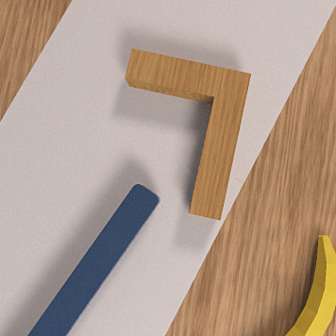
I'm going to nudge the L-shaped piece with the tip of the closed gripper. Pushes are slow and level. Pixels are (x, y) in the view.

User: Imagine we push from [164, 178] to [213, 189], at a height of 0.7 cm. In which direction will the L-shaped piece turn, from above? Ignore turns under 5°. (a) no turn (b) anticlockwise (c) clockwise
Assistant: b

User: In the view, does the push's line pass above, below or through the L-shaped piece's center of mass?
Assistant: Below it

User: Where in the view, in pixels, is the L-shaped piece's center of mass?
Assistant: [201, 118]
